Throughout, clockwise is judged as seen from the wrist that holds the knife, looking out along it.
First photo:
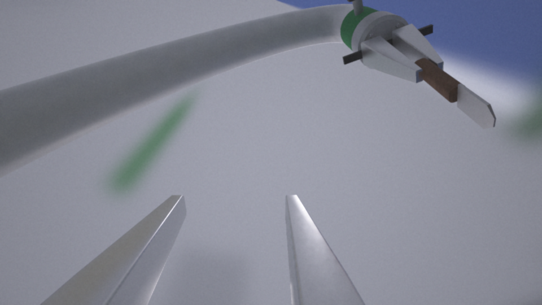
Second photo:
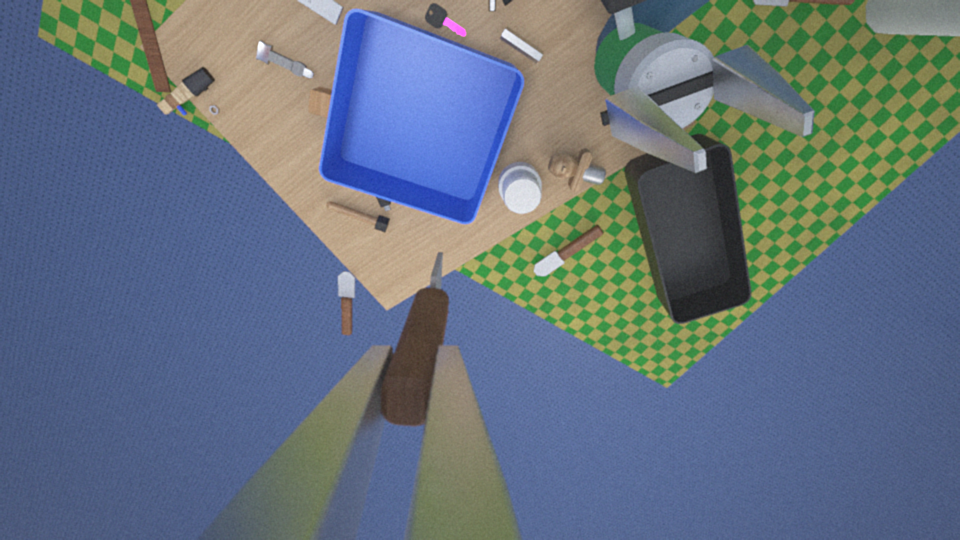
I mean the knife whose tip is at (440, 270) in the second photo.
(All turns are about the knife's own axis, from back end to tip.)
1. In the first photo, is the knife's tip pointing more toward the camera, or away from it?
toward
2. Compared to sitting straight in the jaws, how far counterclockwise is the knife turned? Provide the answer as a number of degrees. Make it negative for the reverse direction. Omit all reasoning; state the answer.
-5
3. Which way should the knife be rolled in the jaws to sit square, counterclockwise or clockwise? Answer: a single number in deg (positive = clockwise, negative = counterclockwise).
-5
